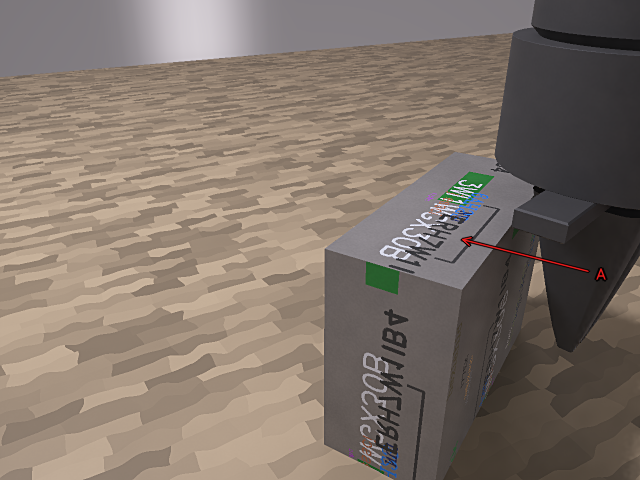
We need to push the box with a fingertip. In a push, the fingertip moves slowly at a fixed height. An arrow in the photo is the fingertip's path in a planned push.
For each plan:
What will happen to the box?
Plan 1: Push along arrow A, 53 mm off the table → It slides, and turns counterclockwise by about 35° (seen from above).
